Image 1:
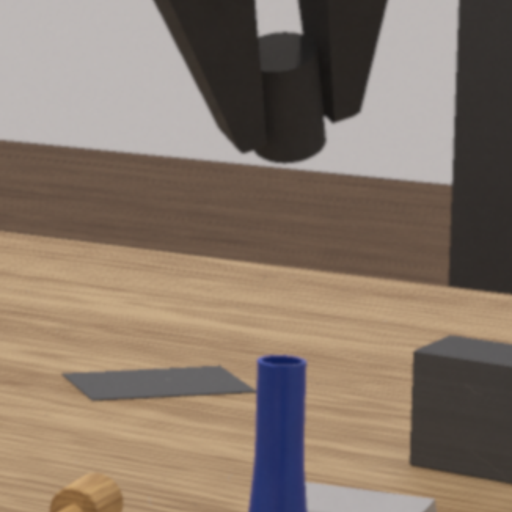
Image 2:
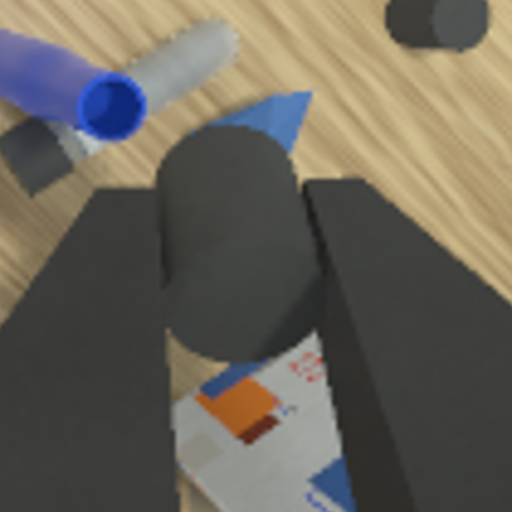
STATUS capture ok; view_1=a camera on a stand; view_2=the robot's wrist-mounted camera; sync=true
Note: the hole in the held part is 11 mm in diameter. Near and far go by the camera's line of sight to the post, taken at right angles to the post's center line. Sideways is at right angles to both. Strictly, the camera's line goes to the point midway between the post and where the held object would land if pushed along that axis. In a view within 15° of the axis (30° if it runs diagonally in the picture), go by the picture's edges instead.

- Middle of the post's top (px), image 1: (281, 360)
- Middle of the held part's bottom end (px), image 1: (289, 143)
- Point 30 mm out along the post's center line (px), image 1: (285, 222)
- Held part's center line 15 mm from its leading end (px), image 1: (282, 83)
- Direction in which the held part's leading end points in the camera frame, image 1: [0.19, 0.83, 0.53]
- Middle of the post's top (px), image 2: (112, 108)
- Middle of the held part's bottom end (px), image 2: (225, 182)
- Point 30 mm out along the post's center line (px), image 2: (179, 135)
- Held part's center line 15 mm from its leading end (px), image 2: (237, 257)
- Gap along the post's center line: 47.5 mm
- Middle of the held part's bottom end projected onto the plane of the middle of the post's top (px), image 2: (107, 128)
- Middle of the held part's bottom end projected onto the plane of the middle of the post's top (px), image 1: (283, 363)
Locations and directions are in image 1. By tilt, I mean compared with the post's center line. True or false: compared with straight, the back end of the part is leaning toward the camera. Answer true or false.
true
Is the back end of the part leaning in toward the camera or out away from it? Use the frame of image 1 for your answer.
toward
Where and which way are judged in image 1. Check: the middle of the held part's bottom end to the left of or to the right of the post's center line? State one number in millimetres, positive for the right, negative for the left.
0.4
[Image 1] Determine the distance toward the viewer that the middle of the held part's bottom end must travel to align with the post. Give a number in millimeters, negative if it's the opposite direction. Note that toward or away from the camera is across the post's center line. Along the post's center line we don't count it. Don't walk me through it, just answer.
-3.1
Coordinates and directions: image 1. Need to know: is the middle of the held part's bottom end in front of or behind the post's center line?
In front
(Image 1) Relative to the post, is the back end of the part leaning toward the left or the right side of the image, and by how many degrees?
Toward the left side, 6 degrees
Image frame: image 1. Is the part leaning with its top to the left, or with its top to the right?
Top to the left
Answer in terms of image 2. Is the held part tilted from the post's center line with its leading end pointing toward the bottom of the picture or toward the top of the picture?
Up
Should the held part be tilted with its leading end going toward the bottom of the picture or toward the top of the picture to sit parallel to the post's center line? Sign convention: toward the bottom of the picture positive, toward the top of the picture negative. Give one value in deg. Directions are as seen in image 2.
26
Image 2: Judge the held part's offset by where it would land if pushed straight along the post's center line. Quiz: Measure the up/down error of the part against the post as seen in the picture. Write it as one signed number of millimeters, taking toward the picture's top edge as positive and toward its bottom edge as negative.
-3.0 mm
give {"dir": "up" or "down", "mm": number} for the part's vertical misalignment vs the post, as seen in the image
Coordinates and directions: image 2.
{"dir": "down", "mm": 3.0}
